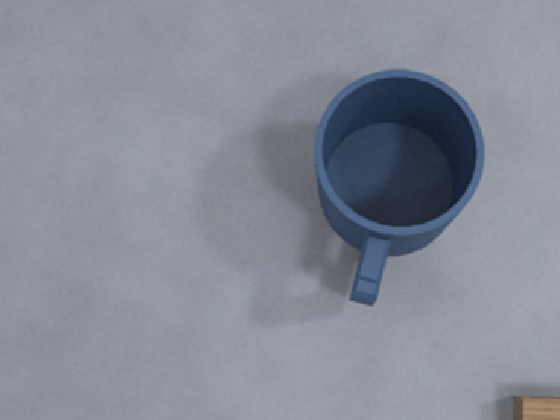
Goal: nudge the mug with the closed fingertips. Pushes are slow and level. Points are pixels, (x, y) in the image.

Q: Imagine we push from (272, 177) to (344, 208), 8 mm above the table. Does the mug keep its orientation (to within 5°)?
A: No.
